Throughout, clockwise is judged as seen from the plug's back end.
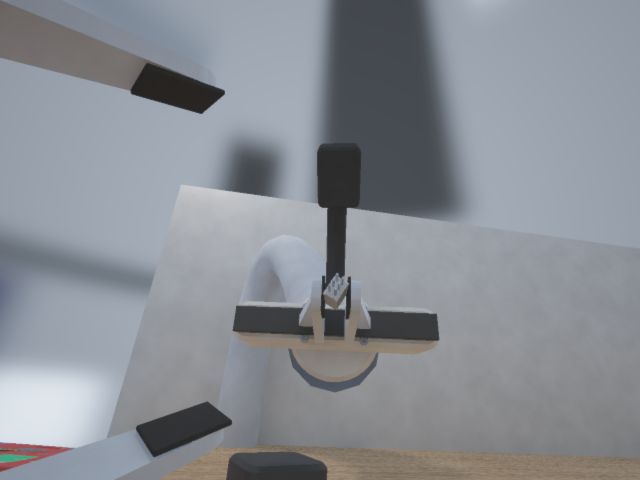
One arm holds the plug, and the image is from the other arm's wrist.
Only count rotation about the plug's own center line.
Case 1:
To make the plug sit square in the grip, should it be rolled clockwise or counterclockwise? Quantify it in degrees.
clockwise, 31 degrees
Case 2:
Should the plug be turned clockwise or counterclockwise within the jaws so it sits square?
clockwise
